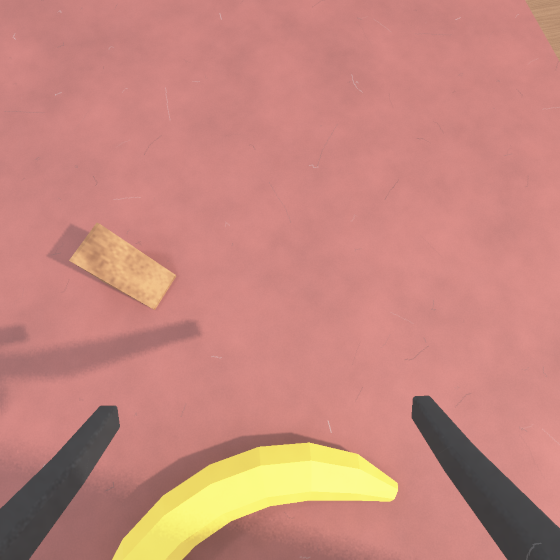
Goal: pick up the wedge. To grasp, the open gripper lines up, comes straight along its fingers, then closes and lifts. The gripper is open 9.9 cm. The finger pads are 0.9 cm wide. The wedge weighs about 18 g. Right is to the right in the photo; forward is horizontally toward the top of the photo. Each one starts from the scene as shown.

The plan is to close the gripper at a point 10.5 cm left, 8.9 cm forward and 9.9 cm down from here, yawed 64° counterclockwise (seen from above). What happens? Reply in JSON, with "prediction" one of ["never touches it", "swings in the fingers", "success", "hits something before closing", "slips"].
{"prediction": "success"}

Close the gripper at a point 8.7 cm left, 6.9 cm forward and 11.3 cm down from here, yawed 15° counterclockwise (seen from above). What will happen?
It slips out of the fingers as they lift.

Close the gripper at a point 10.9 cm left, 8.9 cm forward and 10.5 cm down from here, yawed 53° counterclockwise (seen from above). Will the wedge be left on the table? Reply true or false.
false

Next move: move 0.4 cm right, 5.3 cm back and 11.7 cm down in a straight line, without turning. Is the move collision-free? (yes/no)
no
